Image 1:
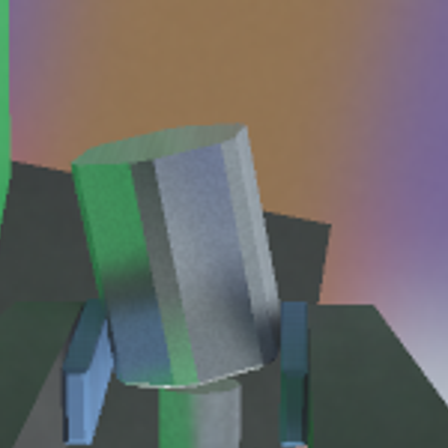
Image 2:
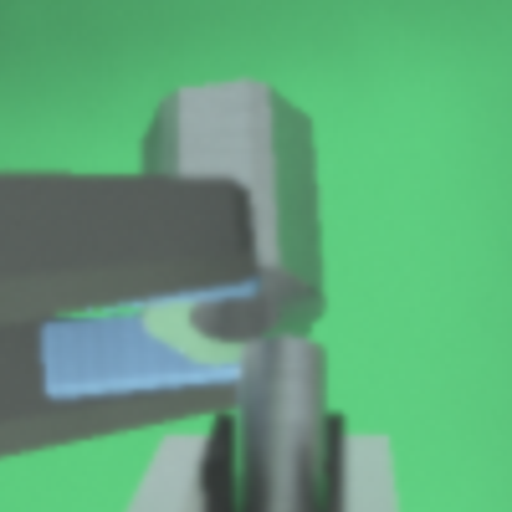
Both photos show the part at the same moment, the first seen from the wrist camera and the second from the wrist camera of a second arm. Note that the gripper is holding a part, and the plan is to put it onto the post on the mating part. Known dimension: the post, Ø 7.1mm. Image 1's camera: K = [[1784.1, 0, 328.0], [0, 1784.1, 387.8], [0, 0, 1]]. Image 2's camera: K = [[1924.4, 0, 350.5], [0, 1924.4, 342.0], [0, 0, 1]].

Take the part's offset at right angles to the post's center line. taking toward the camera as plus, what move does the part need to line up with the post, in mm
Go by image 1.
-4.0 mm
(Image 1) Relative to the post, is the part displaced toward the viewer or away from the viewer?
Toward the viewer
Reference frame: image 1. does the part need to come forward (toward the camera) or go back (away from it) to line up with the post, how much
back, 4.0 mm
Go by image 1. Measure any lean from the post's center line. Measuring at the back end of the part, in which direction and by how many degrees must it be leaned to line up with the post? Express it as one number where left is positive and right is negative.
-11°
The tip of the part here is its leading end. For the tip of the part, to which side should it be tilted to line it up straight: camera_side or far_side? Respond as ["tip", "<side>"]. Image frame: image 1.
["tip", "camera_side"]
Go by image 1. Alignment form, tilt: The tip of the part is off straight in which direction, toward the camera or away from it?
The tip is off straight by 3° away from the camera.
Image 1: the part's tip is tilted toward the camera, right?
no
